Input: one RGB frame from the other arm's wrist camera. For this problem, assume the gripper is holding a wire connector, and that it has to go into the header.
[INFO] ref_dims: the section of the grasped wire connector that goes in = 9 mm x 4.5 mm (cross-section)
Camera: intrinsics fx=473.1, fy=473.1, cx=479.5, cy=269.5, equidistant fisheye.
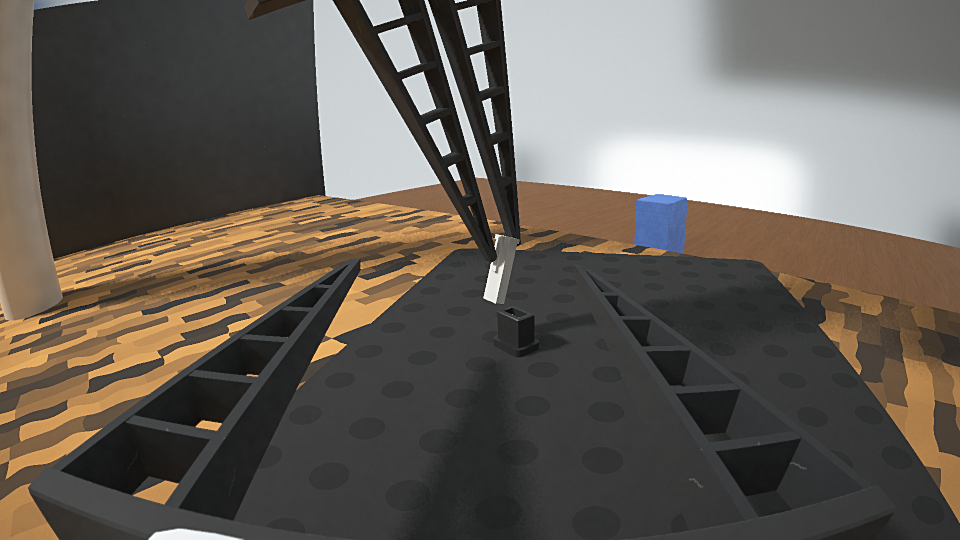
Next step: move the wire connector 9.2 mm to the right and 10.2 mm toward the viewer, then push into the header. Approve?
No. Swing the wire connector's top 14° to the left and 13° toward the viewer, pivoting on its lower end. Twist it 3° anticlockwise, as seen from its top. Then make that move, and slide it straight in.
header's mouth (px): (515, 312)
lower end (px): (493, 301)
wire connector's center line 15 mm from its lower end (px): (500, 267)
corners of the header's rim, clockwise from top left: (503, 310), (512, 307), (527, 314), (518, 317)
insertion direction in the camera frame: [0.04, 0.95, 0.31]
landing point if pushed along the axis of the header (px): (493, 303)
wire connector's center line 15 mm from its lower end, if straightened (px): (492, 268)
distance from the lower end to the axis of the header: 13.7 mm
